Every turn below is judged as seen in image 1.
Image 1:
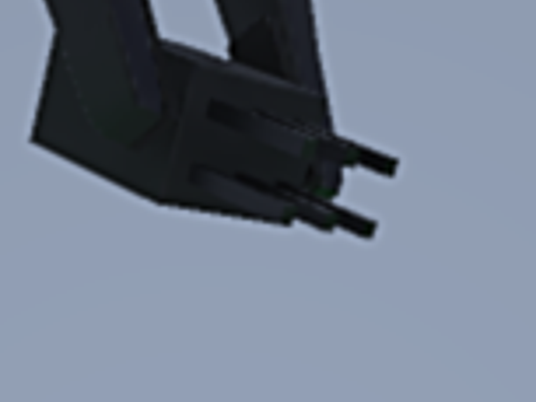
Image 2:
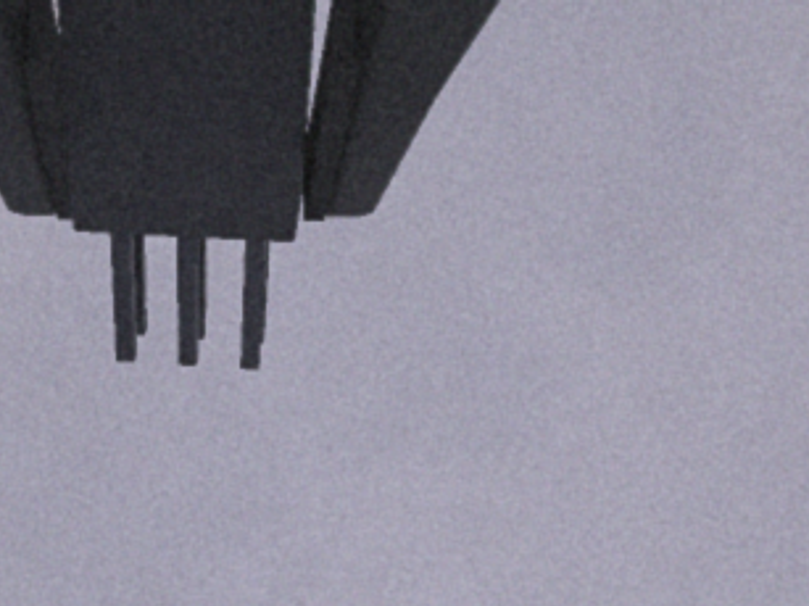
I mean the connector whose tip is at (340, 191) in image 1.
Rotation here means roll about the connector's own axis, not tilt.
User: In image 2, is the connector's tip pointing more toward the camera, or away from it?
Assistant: Away

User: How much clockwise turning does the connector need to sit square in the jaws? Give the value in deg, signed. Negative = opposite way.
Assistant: 7

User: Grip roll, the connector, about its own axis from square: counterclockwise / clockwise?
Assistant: Counterclockwise
